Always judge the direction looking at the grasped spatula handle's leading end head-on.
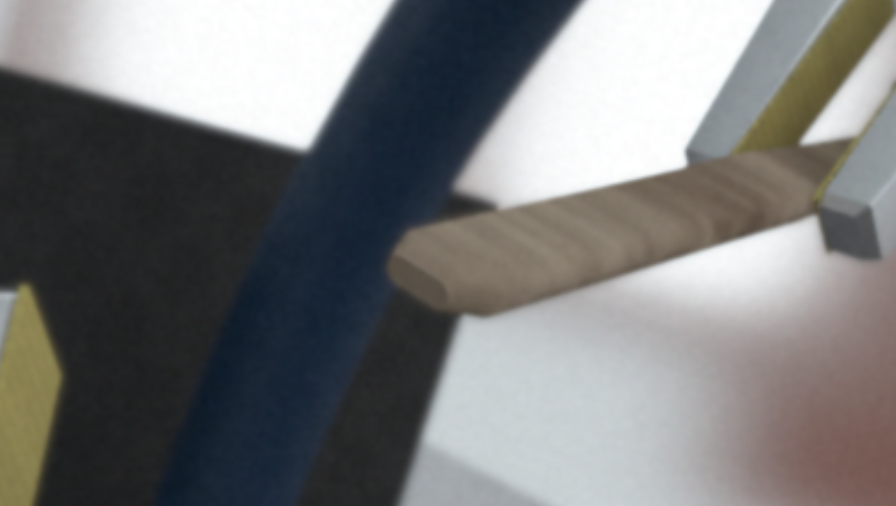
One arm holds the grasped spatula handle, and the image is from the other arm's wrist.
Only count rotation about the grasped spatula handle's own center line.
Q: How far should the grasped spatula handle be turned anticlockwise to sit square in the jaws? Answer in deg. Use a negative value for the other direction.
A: 8.7
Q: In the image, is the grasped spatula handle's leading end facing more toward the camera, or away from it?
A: toward
